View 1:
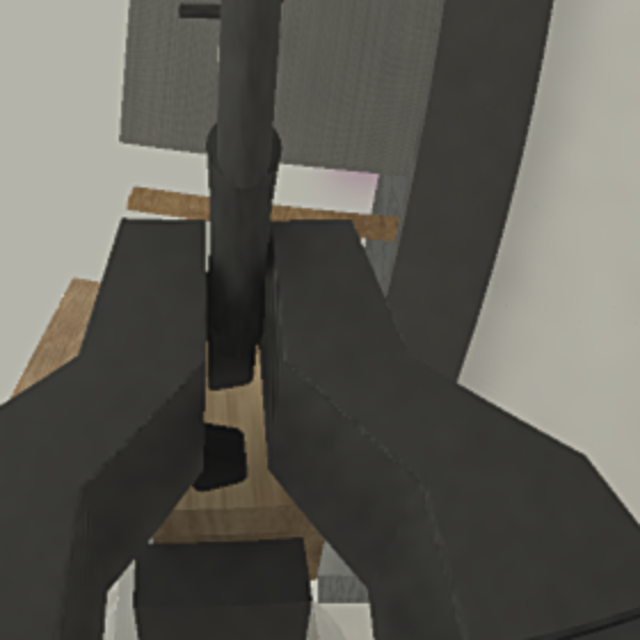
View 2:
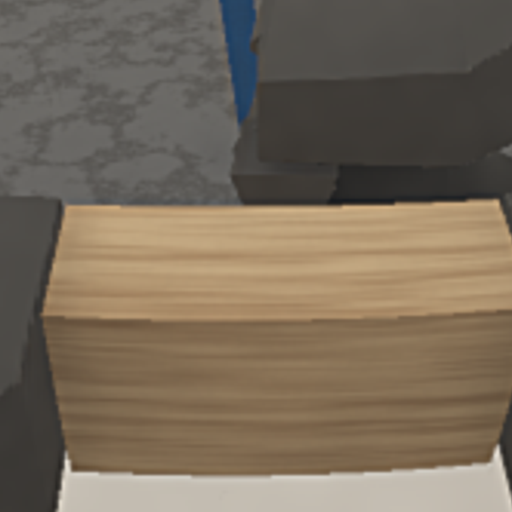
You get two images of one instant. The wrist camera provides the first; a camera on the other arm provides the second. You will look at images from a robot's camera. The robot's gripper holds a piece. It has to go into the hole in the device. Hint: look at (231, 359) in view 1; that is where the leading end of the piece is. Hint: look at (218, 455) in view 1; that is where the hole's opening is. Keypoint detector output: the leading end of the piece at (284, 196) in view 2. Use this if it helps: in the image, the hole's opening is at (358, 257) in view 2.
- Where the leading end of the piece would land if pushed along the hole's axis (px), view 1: (230, 420)
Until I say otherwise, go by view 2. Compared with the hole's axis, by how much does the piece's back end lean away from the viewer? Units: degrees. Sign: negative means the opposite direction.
3
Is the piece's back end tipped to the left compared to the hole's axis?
No
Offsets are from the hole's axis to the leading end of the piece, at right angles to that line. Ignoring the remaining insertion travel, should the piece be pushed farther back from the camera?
No.
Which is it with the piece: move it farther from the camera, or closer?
Move it closer to the camera, 0.9 mm.
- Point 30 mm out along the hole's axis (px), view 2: (330, 87)
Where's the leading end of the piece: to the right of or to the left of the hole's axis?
Left
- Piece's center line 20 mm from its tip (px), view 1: (238, 243)
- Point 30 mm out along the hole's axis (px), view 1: (218, 274)
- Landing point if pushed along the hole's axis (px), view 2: (289, 272)
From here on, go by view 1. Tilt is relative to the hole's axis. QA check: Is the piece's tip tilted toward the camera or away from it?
The tip is tilted 8° away from the camera.
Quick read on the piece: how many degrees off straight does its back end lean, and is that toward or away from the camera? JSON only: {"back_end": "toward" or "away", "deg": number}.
{"back_end": "toward", "deg": 8}
